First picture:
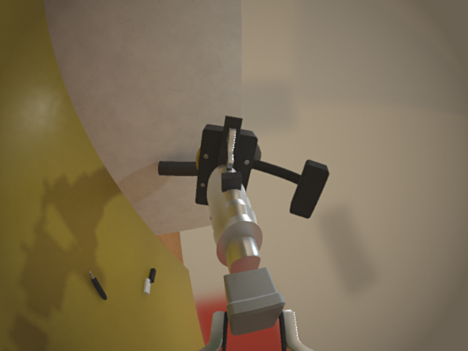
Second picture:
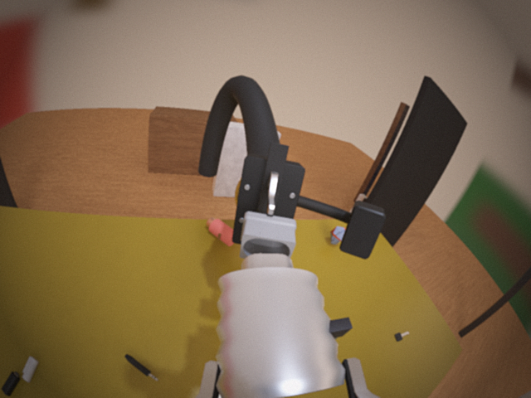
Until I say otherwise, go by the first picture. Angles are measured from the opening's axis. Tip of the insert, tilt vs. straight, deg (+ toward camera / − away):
-9.1°
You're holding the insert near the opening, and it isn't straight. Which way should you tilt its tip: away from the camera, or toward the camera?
toward
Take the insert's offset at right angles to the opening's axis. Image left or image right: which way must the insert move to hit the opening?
Image left
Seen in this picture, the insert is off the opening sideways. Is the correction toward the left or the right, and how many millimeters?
Toward the left, 3.3 mm
